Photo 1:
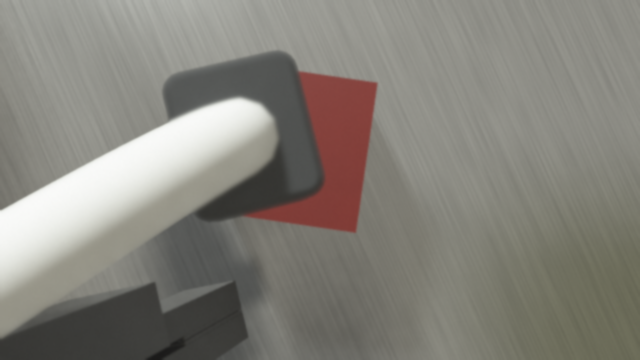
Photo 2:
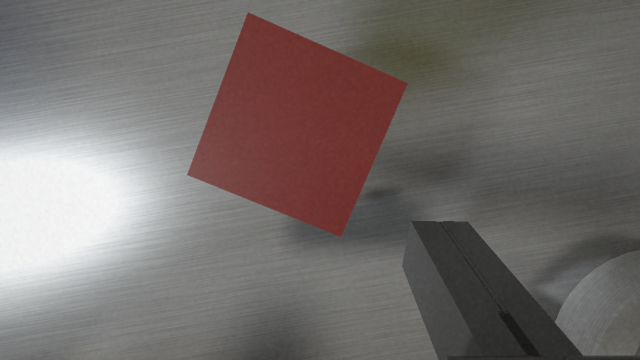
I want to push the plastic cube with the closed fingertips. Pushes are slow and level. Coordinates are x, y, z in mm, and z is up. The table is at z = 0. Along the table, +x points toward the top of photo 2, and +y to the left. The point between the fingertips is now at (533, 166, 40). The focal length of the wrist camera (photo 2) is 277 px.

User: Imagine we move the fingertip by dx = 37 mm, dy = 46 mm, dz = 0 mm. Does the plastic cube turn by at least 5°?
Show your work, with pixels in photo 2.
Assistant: The push goes from (433, 244) to (323, 154).
In photo 2, it goes mostly left.
The center of mass is at (300, 134).
The push's line passes through the center of mass.
Pushing left, through the center of mass, slides it with almost no turn.
Answer: No.

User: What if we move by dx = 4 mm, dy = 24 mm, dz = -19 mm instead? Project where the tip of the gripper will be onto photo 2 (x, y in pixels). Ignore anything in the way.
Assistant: (366, 223)

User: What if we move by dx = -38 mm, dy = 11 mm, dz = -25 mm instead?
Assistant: (388, 298)
